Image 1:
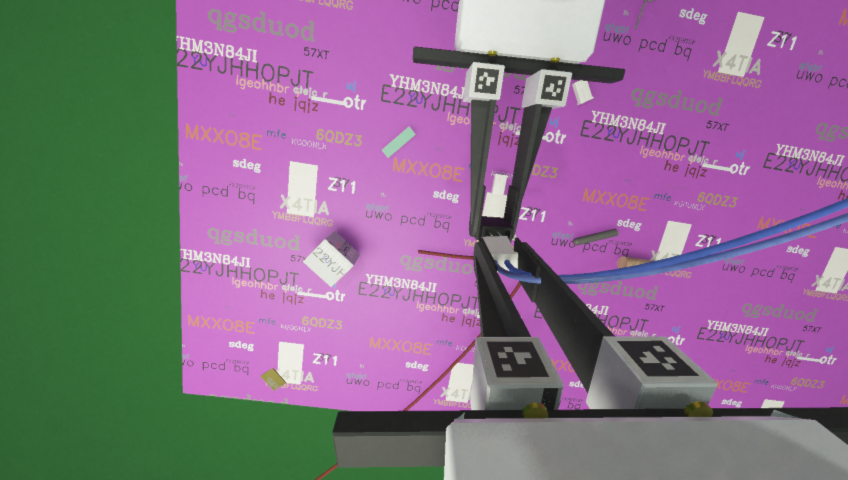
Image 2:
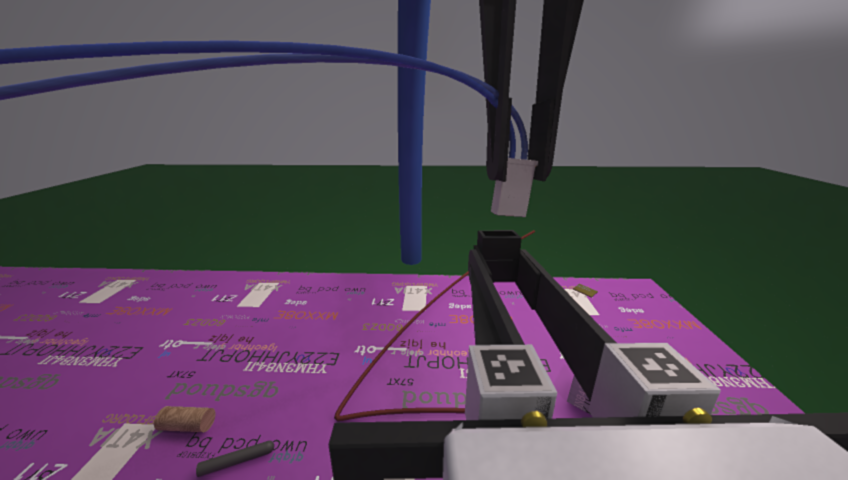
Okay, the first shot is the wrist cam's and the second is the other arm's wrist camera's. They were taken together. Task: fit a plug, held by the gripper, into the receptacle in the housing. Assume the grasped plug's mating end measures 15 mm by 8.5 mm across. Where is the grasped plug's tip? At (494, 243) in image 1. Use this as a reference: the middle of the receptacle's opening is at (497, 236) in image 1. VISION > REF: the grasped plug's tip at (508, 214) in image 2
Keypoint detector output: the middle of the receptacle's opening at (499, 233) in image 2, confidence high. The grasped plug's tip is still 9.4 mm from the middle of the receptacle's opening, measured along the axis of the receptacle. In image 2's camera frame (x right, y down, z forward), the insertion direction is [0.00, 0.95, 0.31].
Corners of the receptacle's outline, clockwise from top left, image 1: (485, 228), (511, 230), (508, 244), (483, 242)
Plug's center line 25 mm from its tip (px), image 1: (500, 261)
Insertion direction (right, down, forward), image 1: [-0.01, -0.34, 0.94]
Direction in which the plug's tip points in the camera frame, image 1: [0.08, -0.36, 0.93]
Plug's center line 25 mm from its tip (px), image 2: (517, 161)
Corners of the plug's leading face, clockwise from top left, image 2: (490, 211), (518, 213), (526, 217), (497, 215)
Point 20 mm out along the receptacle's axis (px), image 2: (502, 193)
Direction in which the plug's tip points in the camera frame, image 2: [-0.10, 0.96, 0.28]
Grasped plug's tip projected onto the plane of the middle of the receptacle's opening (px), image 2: (506, 232)
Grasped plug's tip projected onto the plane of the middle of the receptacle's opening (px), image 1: (490, 237)
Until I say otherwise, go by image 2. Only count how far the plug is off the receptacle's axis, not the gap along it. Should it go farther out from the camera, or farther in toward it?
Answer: Farther in toward the camera, 1.9 mm.
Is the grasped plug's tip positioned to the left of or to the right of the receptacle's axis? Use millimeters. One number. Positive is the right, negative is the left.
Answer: 3.5
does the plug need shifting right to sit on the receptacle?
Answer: no
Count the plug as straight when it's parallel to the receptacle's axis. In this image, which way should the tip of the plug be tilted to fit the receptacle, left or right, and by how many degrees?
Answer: Right, 5 degrees
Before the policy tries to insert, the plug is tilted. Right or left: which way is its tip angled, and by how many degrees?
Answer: Left, 5 degrees
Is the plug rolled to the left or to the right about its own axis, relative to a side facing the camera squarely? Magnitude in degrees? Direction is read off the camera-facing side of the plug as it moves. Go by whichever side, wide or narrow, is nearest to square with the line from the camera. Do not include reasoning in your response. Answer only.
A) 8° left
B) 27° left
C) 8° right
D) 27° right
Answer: D
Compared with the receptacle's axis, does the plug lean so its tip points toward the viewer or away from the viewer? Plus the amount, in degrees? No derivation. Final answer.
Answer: Toward, 3°
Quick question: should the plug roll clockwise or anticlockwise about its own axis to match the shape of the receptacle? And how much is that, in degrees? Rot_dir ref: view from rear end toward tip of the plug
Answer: Clockwise, 9°
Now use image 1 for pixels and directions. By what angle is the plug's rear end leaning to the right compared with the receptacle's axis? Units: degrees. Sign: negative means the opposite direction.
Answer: -6
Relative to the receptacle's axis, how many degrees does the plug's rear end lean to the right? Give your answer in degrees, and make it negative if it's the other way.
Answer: -6
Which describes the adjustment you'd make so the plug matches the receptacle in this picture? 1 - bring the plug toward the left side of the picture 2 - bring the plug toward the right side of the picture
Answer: 2
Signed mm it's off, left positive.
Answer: 4.0 mm
